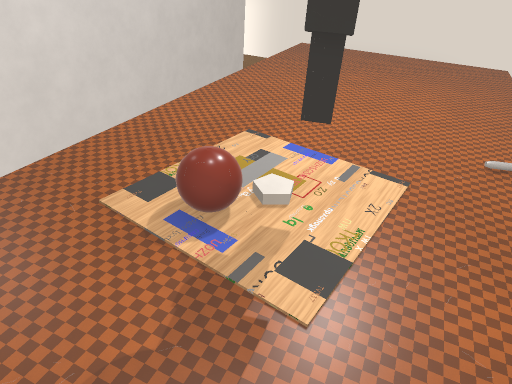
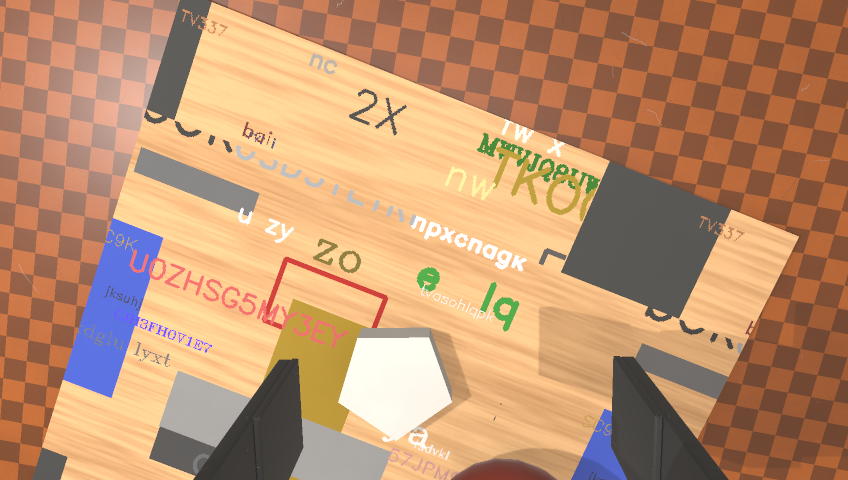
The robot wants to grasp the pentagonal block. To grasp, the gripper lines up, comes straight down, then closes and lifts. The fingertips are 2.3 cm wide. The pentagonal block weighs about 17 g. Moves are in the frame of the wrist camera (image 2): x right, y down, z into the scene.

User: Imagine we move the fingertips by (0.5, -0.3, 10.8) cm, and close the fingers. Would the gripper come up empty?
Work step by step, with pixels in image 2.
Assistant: Open fingertips: (361, 333) and (549, 331)
Their height above the table: 0.7 cm
Way in: a finger hits the pentagonal block at (360, 364).
Answer: Yes

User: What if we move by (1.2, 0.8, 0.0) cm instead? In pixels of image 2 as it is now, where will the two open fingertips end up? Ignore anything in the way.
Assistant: (351, 433) and (662, 432)

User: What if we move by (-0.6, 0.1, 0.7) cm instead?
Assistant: (281, 401) and (578, 399)

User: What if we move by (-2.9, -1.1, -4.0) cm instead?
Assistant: (109, 398) and (516, 395)
